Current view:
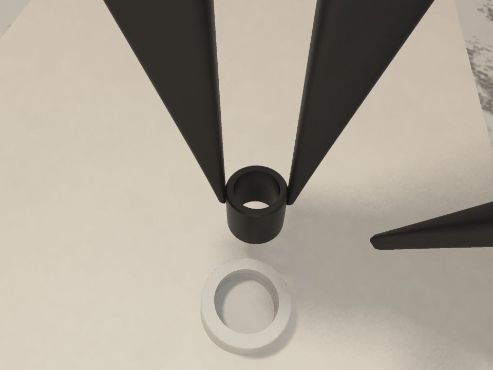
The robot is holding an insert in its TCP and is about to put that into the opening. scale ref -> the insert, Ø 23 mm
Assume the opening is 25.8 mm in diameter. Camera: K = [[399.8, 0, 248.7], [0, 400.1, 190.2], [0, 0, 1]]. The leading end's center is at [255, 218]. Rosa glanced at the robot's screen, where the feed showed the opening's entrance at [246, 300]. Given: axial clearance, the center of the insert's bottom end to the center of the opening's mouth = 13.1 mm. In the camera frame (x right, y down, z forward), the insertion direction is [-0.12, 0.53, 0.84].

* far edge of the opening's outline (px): [255, 270]
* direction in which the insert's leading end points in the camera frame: [-0.01, 0.57, 0.82]
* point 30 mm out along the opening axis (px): [257, 272]
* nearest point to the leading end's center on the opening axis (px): [250, 289]
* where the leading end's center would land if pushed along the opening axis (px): [251, 233]
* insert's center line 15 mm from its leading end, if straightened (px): [260, 199]
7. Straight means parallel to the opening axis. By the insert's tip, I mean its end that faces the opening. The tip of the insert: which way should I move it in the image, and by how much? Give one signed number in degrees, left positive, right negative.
6.6°
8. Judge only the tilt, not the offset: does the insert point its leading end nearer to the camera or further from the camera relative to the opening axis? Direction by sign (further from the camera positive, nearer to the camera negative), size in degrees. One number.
-0.2
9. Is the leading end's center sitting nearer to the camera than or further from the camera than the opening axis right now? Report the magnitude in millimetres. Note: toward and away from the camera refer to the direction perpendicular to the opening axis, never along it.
29 mm further
